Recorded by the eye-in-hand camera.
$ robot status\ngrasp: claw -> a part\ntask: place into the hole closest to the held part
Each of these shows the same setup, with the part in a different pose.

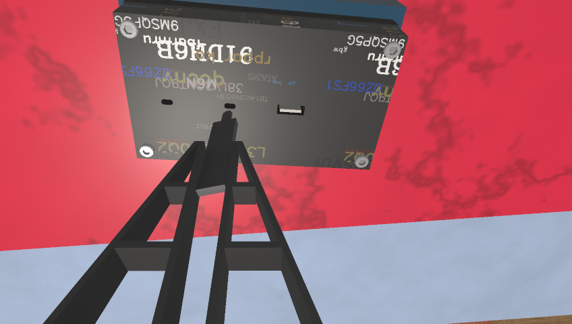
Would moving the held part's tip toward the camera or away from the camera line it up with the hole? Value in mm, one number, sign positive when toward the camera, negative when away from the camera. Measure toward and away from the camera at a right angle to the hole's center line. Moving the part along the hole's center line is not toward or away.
-3.4
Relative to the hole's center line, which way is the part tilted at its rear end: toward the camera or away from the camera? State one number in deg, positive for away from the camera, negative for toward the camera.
2
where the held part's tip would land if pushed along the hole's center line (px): x=229, y=99
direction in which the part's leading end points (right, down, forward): [-0.01, -0.62, 0.79]

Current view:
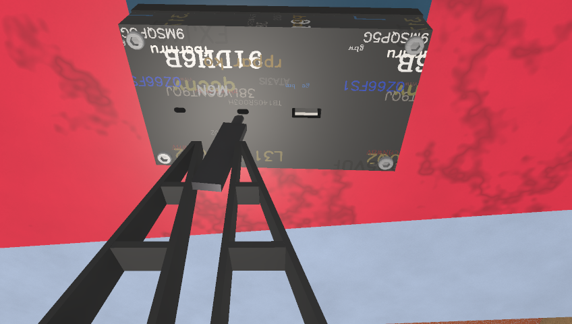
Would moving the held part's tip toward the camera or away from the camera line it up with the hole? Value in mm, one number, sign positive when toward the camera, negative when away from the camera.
-1.2
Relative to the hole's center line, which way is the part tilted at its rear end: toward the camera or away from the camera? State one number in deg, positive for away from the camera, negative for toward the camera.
-4
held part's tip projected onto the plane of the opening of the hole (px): x=241, y=108
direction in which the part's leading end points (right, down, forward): [0.12, -0.56, 0.82]

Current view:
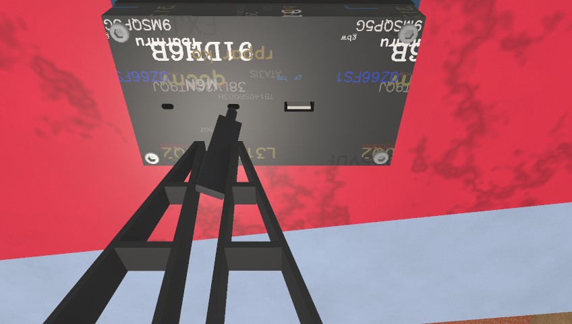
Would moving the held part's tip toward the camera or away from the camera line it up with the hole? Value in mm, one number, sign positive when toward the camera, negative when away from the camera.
0.0
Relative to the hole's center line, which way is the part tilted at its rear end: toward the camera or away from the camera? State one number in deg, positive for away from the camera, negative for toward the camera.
3
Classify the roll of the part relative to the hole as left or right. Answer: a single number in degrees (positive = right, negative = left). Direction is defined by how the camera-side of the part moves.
24
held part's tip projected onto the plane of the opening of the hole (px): x=233, y=106
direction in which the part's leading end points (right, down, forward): [0.05, -0.65, 0.76]

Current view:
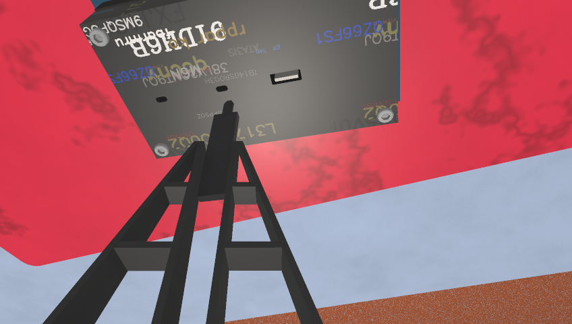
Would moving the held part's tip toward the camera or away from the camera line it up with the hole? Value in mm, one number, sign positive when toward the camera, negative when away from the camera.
0.0
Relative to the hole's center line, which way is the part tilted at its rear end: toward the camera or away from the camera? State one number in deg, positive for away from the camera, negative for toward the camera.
5
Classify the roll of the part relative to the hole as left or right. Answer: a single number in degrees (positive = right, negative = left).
1
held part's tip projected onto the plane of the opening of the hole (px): x=231, y=91
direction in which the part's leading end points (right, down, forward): [0.02, -0.74, 0.67]

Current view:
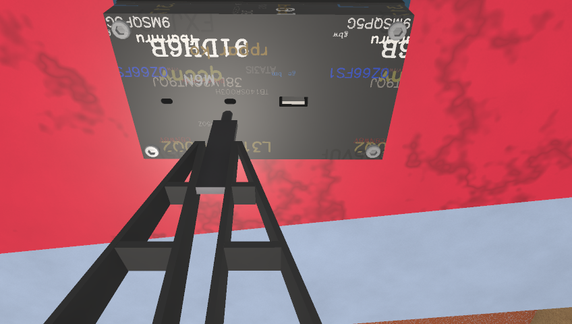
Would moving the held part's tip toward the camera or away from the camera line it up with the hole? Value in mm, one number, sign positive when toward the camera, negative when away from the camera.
0.1
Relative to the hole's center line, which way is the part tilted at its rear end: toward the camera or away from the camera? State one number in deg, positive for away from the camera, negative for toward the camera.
0
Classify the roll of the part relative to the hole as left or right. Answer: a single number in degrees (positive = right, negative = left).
0
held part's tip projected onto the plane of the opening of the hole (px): x=230, y=101
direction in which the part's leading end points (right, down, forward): [-0.01, -0.62, 0.79]
